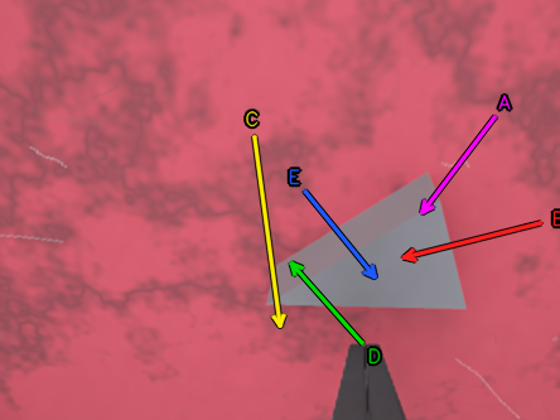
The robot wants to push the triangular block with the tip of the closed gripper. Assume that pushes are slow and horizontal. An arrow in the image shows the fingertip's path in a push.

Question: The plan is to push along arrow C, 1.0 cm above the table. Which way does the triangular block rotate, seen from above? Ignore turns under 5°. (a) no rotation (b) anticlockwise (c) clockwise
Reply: b
